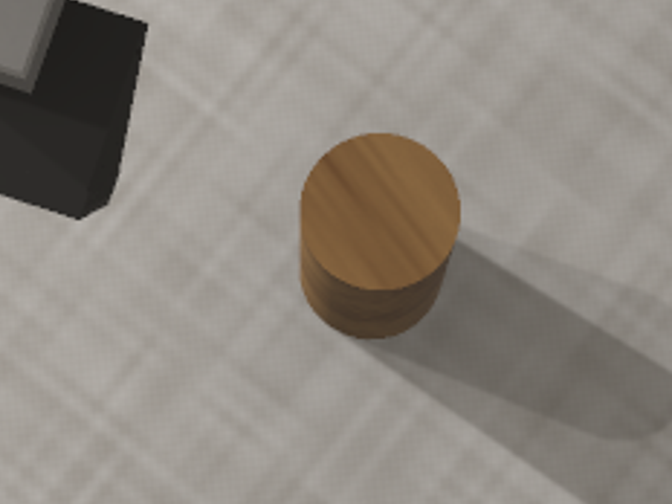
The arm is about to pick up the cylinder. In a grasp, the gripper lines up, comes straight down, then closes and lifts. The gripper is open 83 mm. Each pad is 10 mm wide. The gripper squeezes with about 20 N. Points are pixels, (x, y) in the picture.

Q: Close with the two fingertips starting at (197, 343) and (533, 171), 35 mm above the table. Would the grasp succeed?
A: Yes.
